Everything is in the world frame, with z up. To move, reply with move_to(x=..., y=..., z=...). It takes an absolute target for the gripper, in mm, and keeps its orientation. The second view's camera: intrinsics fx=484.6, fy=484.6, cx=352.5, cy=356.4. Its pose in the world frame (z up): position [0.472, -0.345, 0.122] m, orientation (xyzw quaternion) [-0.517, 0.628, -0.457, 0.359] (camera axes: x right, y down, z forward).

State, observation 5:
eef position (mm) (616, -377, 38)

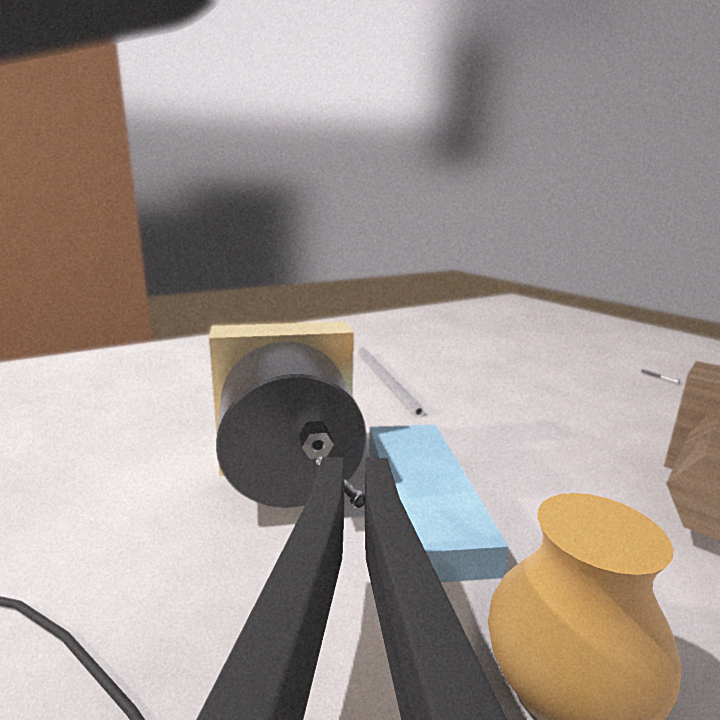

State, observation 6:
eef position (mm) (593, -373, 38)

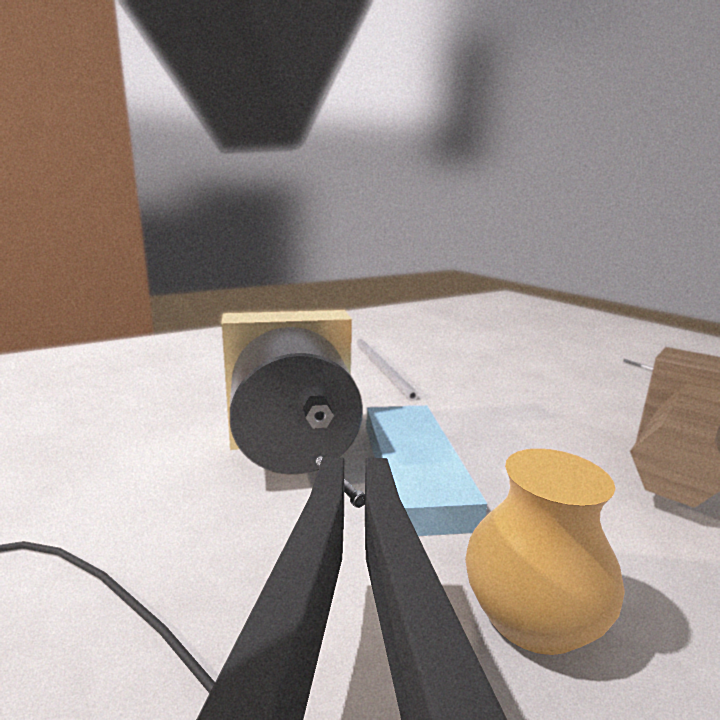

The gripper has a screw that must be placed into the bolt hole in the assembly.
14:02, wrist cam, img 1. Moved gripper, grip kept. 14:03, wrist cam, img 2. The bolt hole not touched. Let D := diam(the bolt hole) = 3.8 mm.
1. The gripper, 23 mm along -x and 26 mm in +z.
move_to(x=570, y=-373, z=64)
